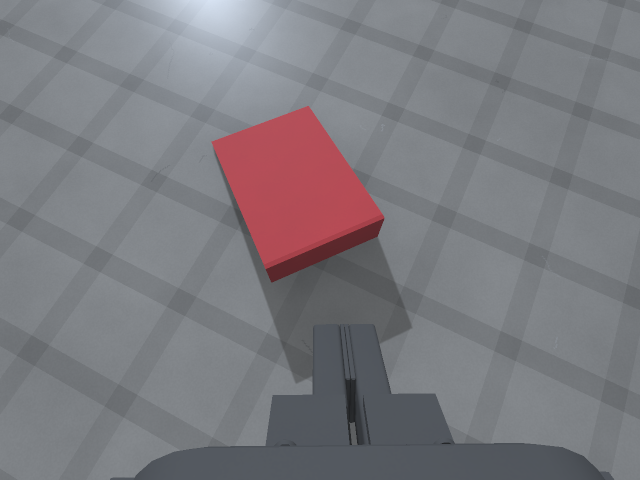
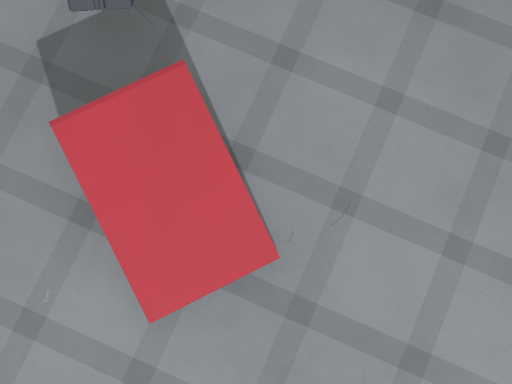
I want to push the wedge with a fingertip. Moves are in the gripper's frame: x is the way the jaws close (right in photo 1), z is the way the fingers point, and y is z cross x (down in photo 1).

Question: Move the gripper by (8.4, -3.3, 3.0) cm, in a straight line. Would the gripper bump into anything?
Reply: No.

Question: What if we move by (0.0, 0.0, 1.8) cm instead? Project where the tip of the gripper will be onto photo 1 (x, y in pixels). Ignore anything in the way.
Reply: (341, 318)
